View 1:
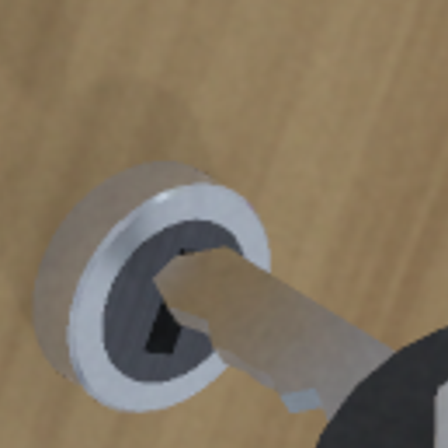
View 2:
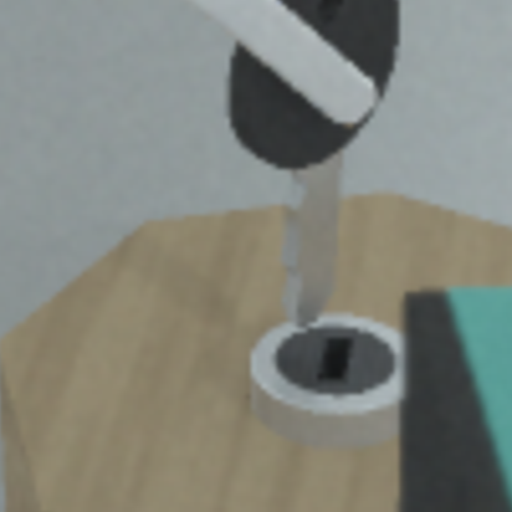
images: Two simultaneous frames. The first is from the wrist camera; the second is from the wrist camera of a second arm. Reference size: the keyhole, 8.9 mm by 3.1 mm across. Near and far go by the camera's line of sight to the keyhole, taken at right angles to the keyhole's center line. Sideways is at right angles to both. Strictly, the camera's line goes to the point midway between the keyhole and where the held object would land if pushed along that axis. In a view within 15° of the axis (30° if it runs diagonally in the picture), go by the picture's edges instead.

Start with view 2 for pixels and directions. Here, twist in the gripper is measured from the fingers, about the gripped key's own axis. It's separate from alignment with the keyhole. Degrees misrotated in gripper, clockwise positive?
-24°
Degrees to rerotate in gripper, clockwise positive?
+24°
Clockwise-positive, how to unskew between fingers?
+24°
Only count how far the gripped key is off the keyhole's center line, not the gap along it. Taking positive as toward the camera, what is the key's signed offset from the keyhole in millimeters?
-3.4 mm
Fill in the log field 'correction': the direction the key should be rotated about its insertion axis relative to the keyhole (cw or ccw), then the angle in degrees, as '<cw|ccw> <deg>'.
ccw 36
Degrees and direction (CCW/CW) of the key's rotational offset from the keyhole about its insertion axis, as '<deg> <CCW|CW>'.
36 CW
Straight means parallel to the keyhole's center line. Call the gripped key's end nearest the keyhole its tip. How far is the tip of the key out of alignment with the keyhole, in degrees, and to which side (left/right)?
2 degrees, left
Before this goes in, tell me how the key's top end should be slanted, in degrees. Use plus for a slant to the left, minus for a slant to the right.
+2°
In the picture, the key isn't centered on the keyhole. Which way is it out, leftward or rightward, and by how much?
Leftward, 3.9 mm
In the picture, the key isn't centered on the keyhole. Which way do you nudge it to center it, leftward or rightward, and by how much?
Rightward, 3.9 mm
